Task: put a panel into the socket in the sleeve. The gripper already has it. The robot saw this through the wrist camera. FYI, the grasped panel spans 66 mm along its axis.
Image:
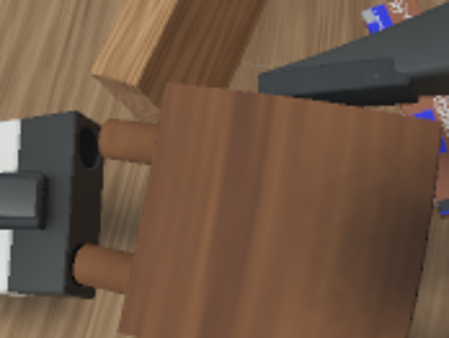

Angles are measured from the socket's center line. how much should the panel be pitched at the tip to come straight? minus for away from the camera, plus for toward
-5°
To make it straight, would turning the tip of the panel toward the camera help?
No
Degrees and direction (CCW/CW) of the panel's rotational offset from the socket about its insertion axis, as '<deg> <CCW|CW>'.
4 CCW
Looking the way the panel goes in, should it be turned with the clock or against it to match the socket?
With it
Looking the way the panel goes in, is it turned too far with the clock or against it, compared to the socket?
Against it
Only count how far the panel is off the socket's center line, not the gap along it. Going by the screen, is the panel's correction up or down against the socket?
The correction is down on the screen.
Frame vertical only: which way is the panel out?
Toward the top
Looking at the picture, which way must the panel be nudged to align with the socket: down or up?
Down
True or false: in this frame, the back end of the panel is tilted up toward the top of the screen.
False
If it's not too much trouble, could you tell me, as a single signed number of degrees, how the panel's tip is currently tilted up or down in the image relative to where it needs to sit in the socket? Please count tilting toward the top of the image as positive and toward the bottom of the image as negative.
+12°
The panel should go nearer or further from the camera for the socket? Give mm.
Further, 6 mm.
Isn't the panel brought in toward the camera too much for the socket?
Yes
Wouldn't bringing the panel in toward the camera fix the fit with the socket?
No
